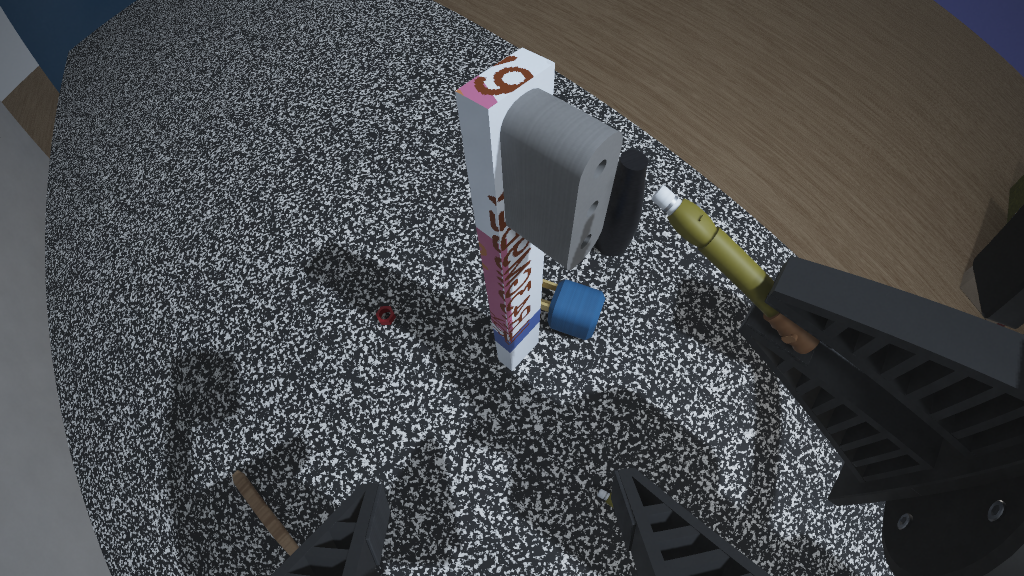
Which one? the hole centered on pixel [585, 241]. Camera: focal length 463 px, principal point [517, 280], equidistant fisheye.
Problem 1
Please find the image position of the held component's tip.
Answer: [657, 191]
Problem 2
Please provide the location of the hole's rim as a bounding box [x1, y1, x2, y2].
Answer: [580, 234, 591, 249]
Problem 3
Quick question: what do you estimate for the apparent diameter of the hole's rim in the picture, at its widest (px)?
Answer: 18 px
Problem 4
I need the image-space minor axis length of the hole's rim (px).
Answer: 5 px
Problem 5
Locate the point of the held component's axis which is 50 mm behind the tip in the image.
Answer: [808, 339]
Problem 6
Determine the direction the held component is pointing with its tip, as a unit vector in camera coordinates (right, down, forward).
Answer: [-0.76, -0.64, 0.02]
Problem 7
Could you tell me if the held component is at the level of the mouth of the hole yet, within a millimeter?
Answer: no
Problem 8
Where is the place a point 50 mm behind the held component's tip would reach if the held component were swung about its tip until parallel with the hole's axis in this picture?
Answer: [847, 330]
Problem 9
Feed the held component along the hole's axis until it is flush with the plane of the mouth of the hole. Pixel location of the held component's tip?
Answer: [608, 161]
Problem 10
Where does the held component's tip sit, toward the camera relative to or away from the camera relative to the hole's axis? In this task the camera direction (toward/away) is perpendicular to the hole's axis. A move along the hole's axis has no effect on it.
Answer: toward
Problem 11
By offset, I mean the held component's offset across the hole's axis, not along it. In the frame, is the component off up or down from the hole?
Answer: up
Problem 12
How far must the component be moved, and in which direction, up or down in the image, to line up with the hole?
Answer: 19 mm down
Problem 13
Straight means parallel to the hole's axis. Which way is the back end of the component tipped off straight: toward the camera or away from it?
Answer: The back end is tipped away from the camera.
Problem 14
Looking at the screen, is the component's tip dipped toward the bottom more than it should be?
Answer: No
